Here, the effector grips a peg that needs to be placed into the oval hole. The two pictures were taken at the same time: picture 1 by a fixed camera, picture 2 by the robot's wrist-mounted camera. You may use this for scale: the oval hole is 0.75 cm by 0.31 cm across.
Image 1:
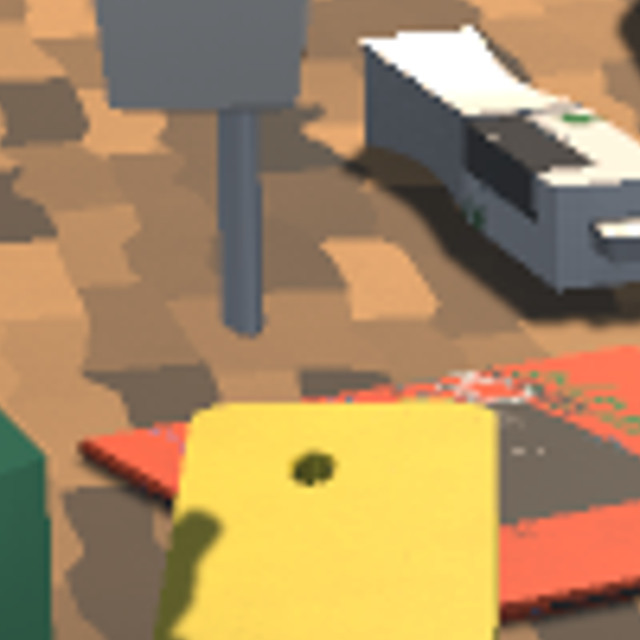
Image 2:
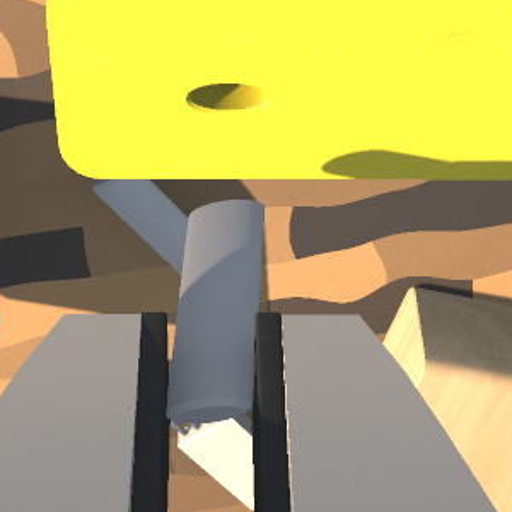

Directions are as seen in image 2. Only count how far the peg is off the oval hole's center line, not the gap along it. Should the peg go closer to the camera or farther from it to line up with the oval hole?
Closer
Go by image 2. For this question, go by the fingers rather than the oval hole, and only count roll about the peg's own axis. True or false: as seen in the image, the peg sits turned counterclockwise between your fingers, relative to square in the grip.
True
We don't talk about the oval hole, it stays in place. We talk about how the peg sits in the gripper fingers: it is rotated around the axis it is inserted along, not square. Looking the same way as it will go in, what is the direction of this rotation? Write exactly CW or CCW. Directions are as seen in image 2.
CCW
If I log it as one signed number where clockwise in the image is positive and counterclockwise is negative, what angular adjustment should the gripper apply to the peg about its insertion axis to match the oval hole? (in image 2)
14°
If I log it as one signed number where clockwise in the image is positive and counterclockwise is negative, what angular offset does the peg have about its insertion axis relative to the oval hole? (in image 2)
-14°
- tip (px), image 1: [243, 328]
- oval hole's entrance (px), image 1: [312, 468]
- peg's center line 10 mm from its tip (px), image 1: [239, 195]
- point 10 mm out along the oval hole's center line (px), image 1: [309, 338]
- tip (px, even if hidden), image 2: [227, 209]
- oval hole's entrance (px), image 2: [228, 99]
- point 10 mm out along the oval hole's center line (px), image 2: [229, 162]
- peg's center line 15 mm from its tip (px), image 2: [216, 319]
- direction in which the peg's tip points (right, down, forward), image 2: [0.07, -0.73, 0.68]
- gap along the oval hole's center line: 10.8 mm
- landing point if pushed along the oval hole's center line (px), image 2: [226, 140]
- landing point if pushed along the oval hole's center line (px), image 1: [246, 468]
